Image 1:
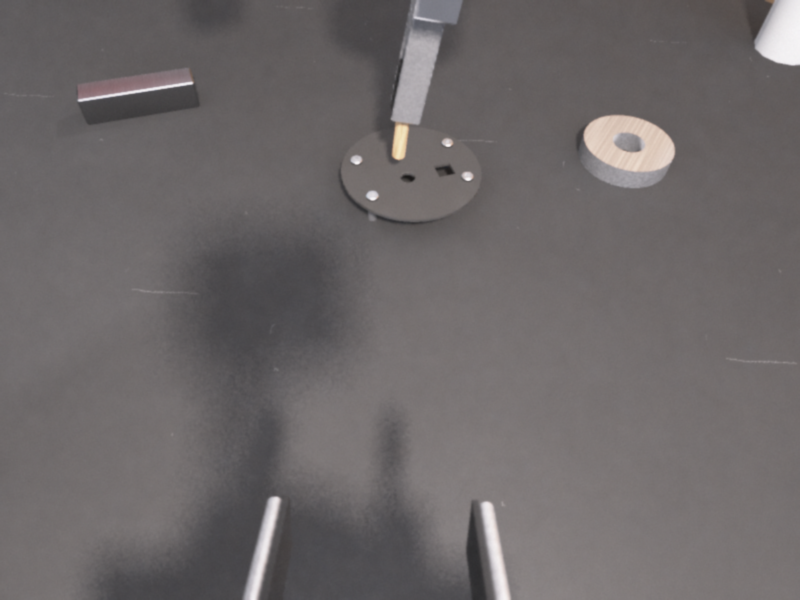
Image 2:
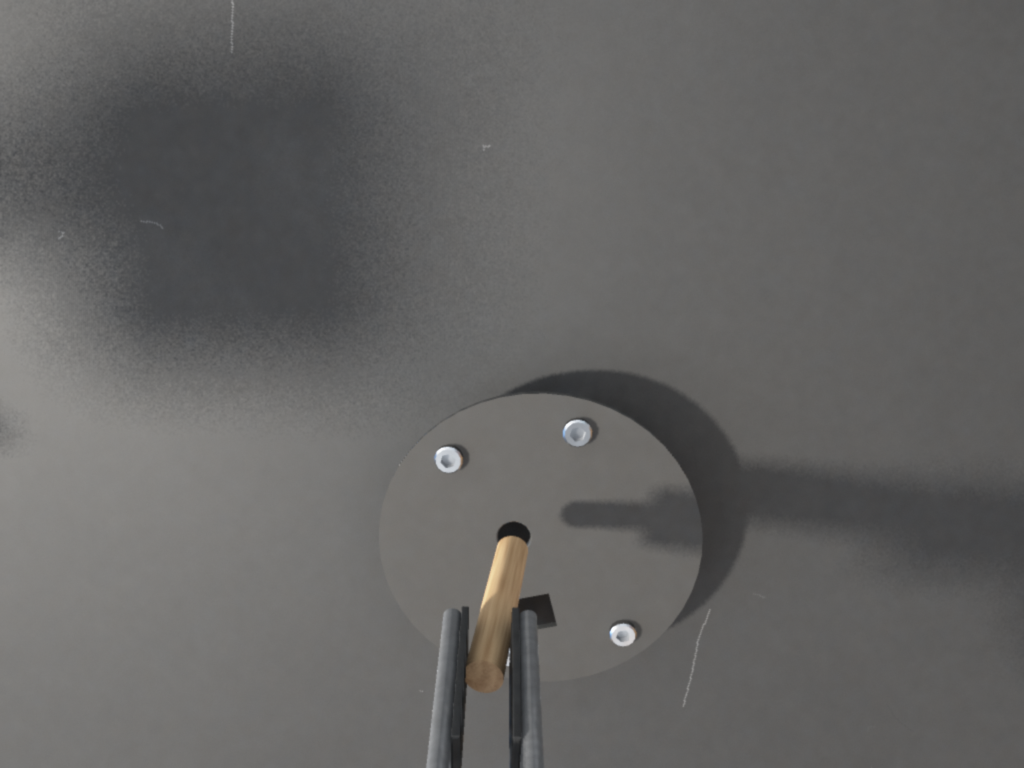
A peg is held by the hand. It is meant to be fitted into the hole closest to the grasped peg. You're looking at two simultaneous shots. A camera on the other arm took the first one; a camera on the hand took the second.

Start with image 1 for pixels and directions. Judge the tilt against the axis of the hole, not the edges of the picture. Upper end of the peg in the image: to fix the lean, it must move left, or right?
left

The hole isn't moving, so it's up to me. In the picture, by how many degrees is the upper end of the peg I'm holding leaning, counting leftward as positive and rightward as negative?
-4°

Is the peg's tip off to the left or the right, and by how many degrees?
The left, 4°

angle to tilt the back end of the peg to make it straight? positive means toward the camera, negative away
-4°

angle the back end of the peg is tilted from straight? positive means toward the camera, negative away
+4°

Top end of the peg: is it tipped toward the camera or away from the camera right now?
toward

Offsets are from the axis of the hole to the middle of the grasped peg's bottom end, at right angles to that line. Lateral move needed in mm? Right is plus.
5 mm
